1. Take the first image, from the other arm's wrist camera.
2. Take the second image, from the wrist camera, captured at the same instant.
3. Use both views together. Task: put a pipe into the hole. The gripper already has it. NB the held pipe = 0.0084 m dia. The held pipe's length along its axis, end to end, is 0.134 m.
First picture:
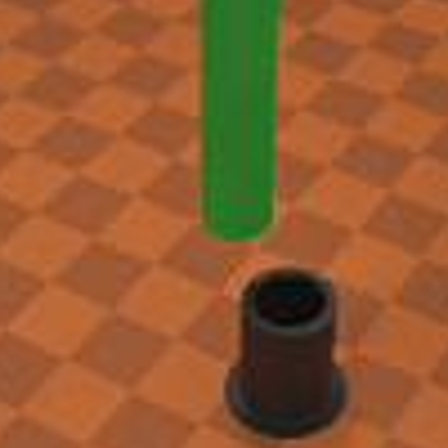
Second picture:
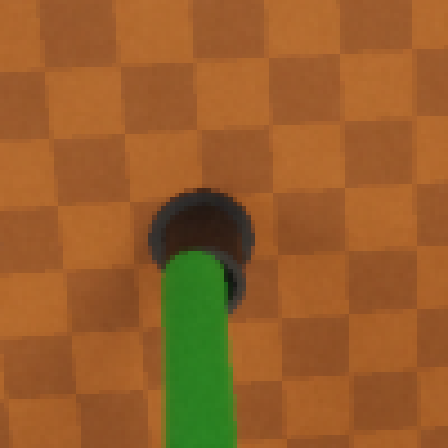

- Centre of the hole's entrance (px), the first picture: (289, 300)
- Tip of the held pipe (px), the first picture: (237, 217)
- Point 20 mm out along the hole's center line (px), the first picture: (295, 172)
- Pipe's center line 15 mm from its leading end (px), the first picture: (238, 114)
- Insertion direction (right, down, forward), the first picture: [-0.09, 0.70, 0.71]
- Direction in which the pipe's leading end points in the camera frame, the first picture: [-0.09, 0.70, 0.71]
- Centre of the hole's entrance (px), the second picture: (204, 286)
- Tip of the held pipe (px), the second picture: (193, 279)
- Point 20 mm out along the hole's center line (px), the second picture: (208, 352)
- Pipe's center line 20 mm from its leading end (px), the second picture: (196, 349)
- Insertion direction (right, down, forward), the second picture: [-0.13, -0.40, 0.91]
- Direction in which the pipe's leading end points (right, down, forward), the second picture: [-0.13, -0.40, 0.91]
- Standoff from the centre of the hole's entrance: 0.0113 m
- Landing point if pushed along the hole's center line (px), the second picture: (191, 244)
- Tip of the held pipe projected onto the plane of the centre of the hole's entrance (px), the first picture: (236, 287)
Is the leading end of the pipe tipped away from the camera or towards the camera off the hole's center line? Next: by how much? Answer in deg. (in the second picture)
0 deg
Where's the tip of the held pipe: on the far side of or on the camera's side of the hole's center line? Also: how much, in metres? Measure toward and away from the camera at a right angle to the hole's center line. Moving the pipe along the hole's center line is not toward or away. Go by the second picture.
0.0066 m to the camera's side
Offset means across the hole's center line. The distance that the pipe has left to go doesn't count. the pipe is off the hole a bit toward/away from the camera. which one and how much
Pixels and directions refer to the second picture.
toward, 6.6 mm
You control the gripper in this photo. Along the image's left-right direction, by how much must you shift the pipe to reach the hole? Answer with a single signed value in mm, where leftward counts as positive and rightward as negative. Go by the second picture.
-1.5 mm
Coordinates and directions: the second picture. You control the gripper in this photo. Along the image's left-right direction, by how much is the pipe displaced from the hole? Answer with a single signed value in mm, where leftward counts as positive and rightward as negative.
+1.5 mm
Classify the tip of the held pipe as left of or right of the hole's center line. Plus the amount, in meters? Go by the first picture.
0.0064 m left
